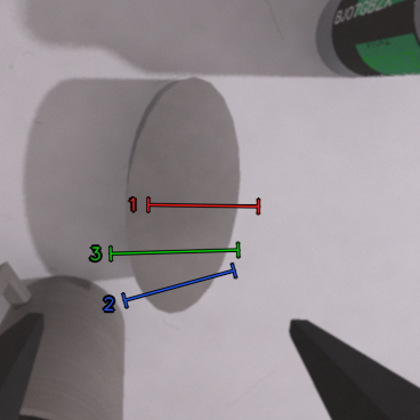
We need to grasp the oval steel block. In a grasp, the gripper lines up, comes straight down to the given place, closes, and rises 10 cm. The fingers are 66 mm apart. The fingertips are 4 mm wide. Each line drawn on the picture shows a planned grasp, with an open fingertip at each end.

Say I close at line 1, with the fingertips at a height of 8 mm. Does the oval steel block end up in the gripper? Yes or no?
No
